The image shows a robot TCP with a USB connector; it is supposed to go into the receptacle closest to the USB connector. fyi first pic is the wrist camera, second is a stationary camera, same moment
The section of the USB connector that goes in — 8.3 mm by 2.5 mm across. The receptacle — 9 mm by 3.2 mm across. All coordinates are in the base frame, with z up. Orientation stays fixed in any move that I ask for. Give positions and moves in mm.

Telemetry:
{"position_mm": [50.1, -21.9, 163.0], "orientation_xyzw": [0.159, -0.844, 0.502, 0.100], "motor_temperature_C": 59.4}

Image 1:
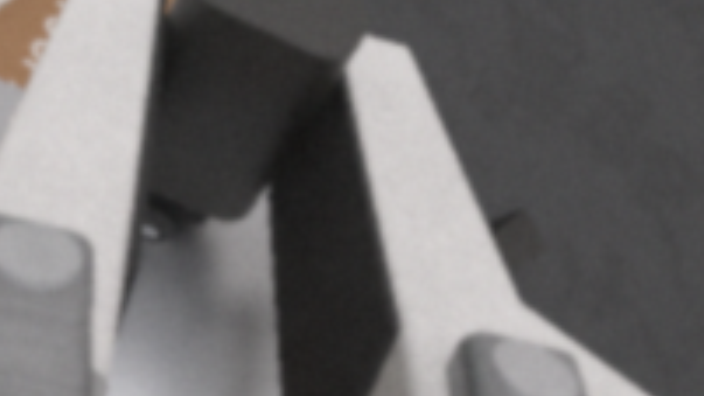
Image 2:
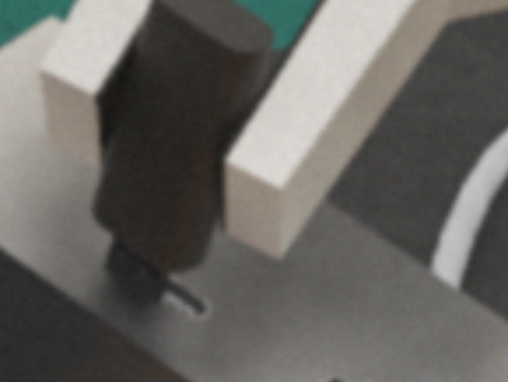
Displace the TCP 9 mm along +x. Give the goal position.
[59.1, -21.9, 163.0]

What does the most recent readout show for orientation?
[0.159, -0.844, 0.502, 0.100]
